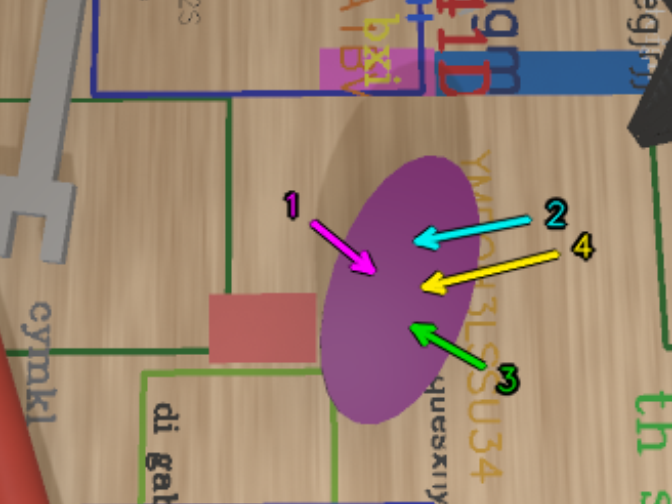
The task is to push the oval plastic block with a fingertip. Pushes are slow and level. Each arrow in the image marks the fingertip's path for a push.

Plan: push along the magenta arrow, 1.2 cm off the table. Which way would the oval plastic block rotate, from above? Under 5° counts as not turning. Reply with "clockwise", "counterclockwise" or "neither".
neither
